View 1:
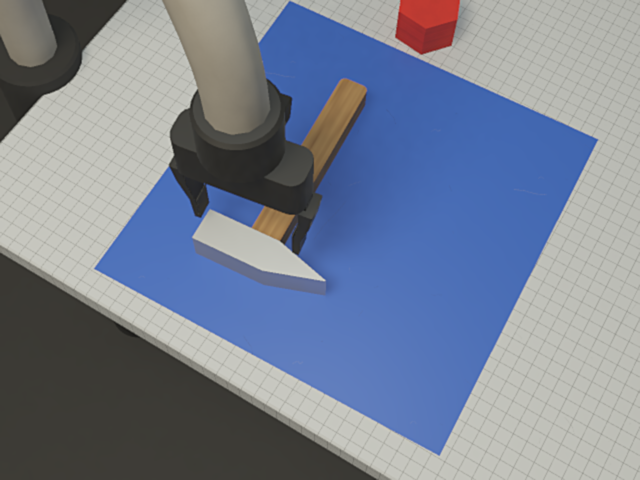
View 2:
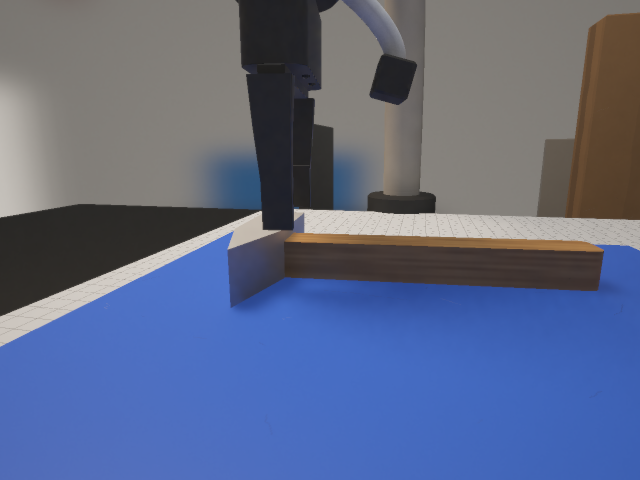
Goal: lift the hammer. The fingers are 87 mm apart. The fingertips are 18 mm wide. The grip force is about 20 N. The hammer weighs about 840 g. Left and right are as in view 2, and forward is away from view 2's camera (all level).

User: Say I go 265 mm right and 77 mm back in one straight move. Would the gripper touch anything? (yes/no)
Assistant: no
